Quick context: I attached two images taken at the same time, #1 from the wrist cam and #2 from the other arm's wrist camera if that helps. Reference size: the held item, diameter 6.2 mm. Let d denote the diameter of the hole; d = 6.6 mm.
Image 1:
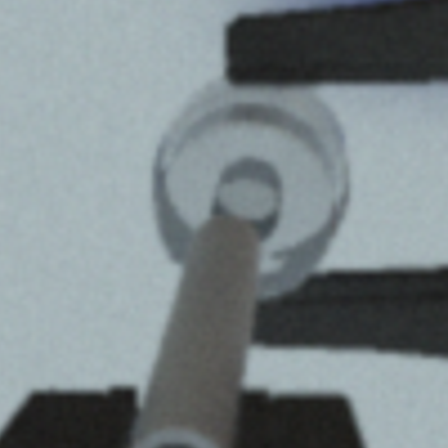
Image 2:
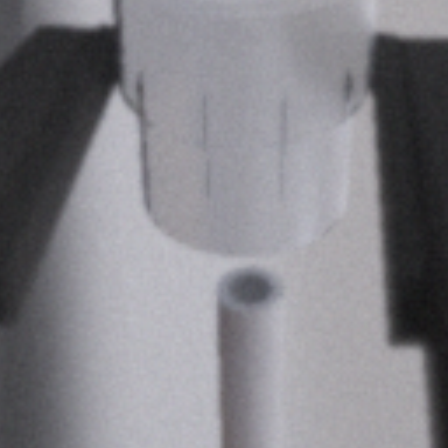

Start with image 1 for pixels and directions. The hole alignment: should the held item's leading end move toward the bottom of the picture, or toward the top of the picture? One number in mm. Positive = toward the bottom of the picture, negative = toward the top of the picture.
0

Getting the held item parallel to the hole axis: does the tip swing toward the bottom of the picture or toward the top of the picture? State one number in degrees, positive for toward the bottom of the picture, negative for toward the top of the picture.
0

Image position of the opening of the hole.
(245, 213)

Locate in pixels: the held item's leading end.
(226, 248)

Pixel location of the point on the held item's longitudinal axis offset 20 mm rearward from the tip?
(211, 317)

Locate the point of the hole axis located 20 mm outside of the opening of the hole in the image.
(234, 270)

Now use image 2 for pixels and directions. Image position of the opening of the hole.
(245, 194)

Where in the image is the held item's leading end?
(250, 289)

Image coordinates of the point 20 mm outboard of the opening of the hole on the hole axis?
(246, 358)

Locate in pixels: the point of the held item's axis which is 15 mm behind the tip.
(250, 399)

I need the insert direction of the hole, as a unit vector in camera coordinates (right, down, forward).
[0.00, -0.91, -0.42]

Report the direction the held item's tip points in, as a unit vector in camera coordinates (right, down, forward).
[0.00, -0.91, -0.42]

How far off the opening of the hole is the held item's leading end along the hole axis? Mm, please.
12 mm

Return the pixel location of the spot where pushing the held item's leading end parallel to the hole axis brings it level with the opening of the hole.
(249, 186)

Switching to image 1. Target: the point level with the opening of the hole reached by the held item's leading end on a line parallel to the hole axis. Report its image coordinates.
(233, 216)
